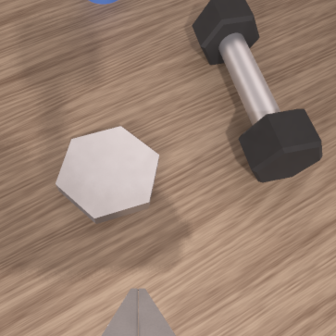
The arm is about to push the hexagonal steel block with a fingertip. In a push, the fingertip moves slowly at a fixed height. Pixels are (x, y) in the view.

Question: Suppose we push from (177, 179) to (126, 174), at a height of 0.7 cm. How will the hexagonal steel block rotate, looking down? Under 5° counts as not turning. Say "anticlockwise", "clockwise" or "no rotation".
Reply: no rotation

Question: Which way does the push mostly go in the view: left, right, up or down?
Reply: left
